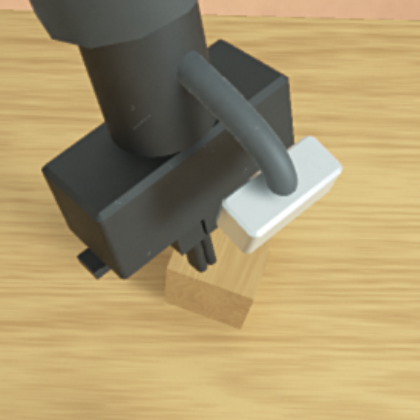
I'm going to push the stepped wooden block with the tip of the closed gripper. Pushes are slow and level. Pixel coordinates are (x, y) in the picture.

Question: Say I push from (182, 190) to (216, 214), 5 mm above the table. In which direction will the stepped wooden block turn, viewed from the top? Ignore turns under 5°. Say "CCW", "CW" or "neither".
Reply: CW
